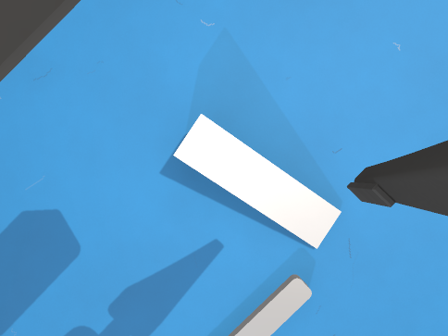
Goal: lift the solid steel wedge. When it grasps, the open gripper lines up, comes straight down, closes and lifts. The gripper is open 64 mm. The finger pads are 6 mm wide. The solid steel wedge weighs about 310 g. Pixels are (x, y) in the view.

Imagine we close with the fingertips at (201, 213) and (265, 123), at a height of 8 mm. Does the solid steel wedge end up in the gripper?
Yes.
